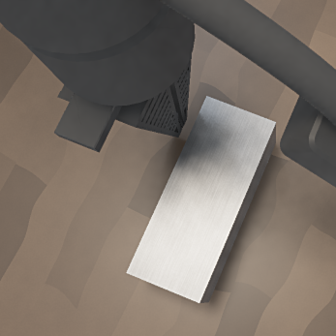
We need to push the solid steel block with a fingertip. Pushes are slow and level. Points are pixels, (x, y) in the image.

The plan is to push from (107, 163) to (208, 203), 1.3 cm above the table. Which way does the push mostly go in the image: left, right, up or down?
right

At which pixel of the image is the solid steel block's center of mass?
(207, 202)

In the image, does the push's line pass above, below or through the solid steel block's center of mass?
Through it

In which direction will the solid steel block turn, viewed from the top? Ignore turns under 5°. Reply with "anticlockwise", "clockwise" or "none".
none
